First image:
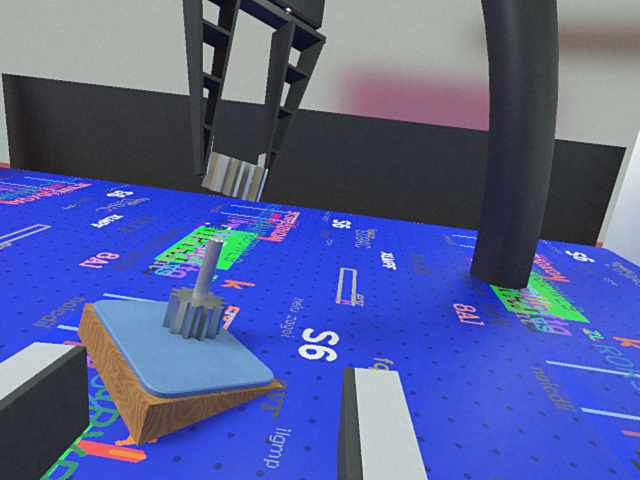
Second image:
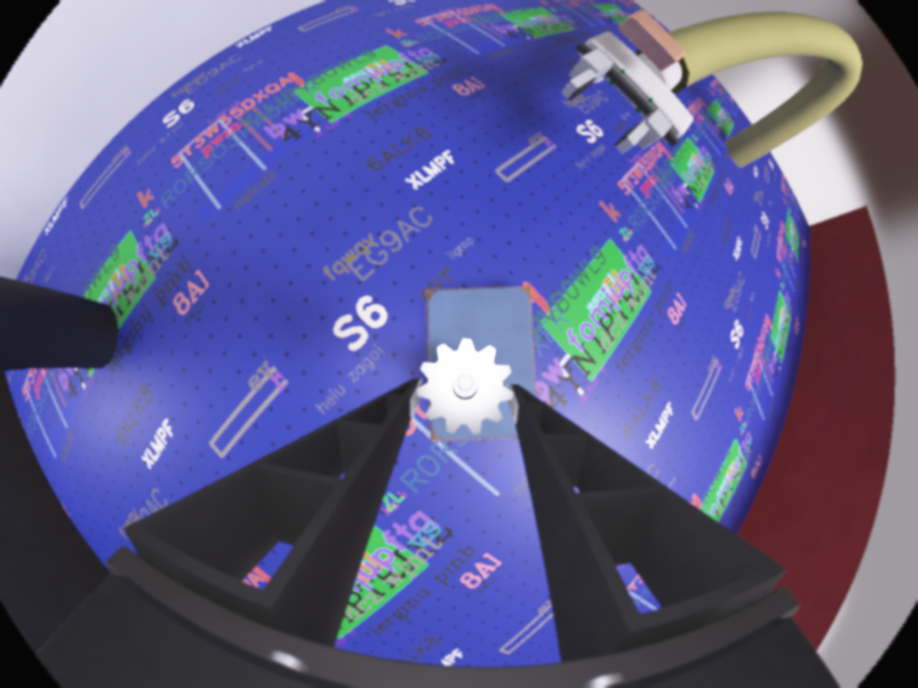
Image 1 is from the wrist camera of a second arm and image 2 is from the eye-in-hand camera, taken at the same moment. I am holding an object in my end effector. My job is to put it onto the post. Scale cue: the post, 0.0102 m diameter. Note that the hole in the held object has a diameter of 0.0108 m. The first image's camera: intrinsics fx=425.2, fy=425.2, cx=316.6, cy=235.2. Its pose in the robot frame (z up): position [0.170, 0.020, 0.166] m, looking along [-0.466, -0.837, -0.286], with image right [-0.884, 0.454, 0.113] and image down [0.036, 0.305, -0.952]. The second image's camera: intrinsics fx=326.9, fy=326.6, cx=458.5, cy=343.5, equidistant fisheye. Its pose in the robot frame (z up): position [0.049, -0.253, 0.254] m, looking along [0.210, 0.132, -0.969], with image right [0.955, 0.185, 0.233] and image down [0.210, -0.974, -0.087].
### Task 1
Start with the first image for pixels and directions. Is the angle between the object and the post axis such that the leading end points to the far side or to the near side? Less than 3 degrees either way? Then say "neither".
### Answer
neither
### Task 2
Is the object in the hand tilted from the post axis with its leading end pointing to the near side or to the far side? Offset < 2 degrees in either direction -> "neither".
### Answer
neither
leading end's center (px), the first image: [230, 193]
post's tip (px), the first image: [217, 238]
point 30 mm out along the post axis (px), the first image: [229, 195]
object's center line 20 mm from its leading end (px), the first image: [238, 164]
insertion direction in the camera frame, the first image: [-0.30, 0.95, 0.11]
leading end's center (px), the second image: [465, 385]
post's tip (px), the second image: [465, 382]
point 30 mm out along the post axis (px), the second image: [465, 384]
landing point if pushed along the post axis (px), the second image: [465, 382]
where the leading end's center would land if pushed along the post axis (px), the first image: [217, 238]
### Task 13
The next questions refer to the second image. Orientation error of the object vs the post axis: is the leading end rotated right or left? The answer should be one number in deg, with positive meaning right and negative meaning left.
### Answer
0
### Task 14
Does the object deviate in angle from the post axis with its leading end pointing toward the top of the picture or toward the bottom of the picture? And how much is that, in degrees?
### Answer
0 degrees
